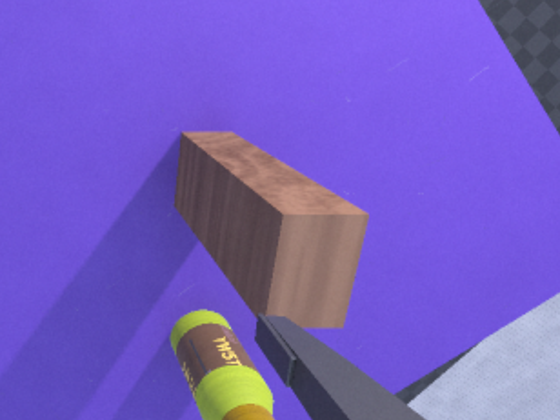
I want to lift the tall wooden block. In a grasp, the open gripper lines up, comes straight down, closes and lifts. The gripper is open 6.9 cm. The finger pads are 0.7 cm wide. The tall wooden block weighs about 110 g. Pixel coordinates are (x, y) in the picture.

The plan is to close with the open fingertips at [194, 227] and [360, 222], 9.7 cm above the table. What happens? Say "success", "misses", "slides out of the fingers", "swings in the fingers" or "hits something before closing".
success
